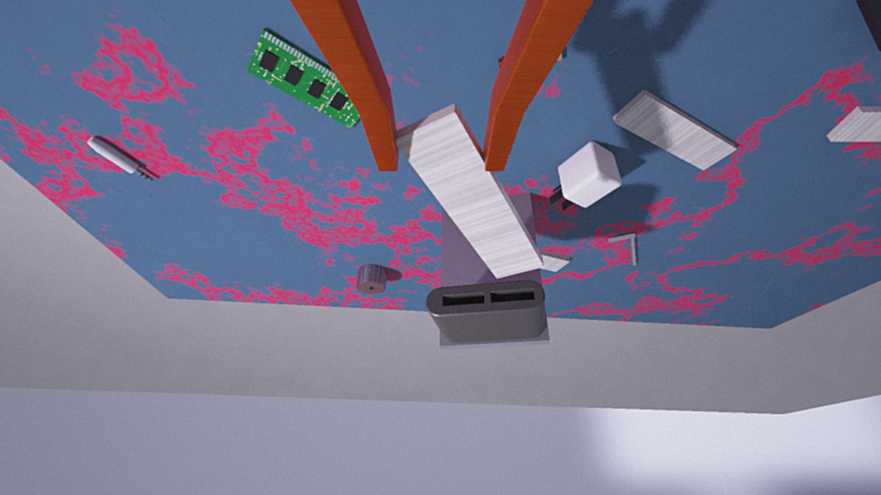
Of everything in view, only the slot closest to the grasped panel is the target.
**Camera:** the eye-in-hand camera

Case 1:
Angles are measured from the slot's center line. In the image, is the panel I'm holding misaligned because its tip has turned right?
Yes

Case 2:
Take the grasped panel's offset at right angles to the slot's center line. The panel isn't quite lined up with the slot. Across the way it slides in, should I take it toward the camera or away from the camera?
away

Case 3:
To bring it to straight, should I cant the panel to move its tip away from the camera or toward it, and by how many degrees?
Tip away from the camera, 8.0°

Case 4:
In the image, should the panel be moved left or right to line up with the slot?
Left

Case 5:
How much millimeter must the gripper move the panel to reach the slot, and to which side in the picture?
5.4 mm to the left

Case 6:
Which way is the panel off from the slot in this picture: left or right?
right
